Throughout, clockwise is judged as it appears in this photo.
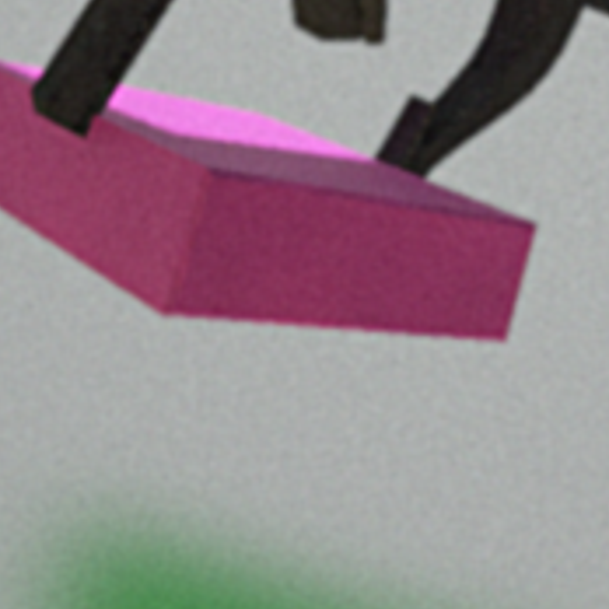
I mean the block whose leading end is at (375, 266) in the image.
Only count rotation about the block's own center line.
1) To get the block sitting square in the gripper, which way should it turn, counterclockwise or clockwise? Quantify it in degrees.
clockwise, 15.6 degrees
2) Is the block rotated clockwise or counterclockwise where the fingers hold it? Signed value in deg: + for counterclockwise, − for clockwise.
15.6
